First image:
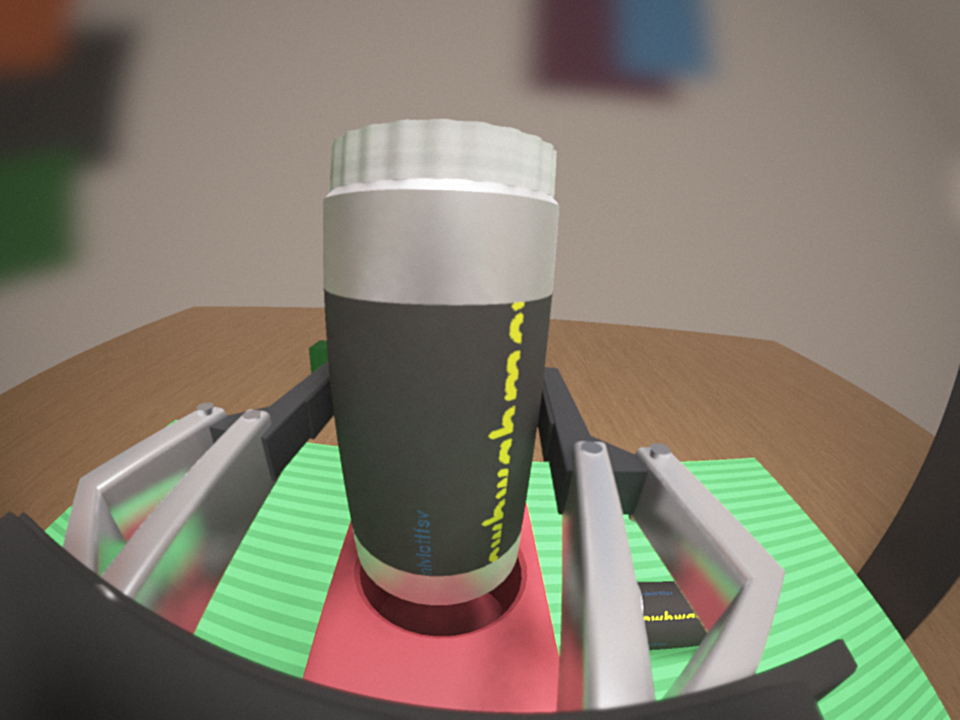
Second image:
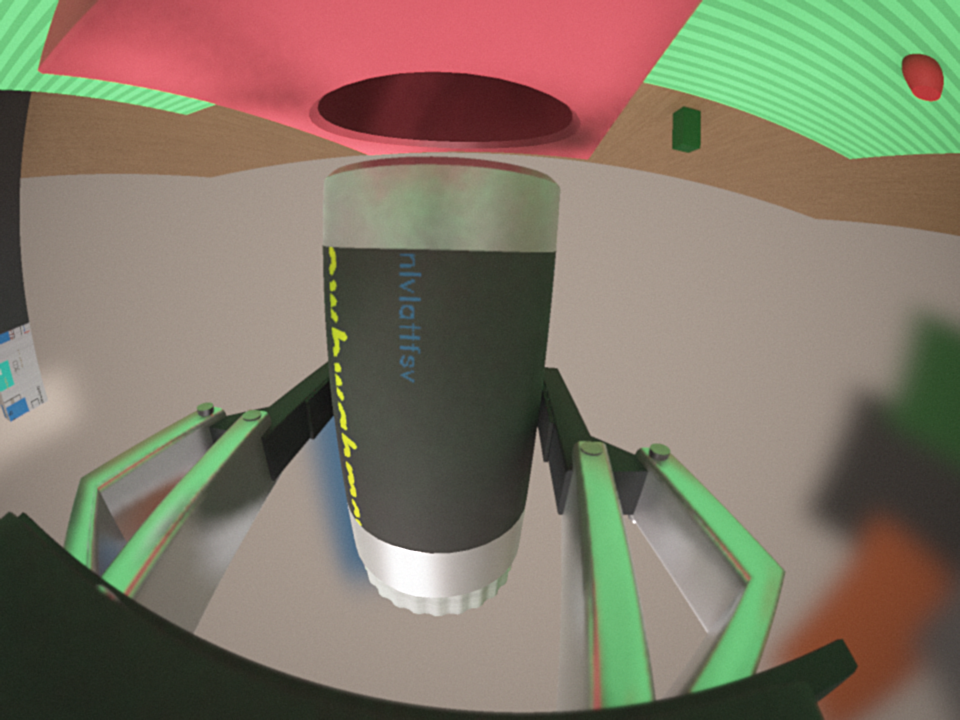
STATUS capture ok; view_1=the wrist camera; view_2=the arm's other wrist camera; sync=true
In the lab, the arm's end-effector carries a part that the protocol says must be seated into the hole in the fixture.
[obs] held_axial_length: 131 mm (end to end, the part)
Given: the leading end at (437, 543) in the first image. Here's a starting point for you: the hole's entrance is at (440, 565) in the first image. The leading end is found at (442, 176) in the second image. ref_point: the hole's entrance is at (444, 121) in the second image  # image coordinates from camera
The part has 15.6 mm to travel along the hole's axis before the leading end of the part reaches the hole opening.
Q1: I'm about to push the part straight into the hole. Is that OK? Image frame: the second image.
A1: Yes. It's lined up and straight, so guide it straight in.
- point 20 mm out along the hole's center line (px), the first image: (440, 532)
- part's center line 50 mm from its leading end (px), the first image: (436, 432)
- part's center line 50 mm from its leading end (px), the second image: (436, 358)
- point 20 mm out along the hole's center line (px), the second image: (440, 193)
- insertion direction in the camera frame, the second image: [0.05, -0.94, -0.33]
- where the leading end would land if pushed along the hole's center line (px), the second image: (446, 120)
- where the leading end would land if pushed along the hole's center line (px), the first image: (438, 568)
